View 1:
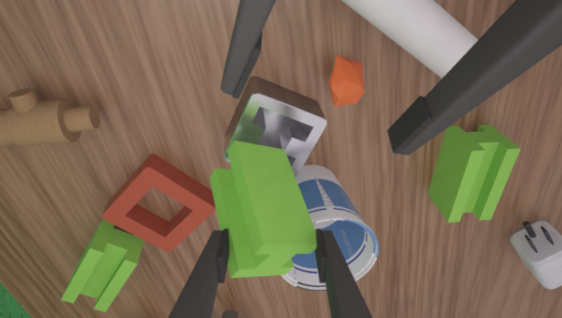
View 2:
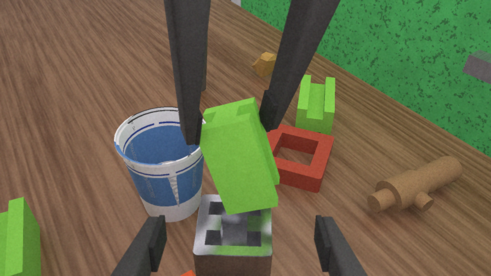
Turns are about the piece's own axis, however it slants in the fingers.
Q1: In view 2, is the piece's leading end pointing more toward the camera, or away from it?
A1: Away

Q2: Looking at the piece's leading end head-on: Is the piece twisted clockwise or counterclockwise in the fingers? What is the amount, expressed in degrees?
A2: 32.2° counterclockwise

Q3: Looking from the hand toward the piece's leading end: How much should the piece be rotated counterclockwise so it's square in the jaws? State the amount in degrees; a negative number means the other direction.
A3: +32.2

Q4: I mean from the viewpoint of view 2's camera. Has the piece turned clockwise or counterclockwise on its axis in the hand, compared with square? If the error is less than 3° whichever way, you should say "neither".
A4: Clockwise

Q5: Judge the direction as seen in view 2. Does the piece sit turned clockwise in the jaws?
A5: Yes
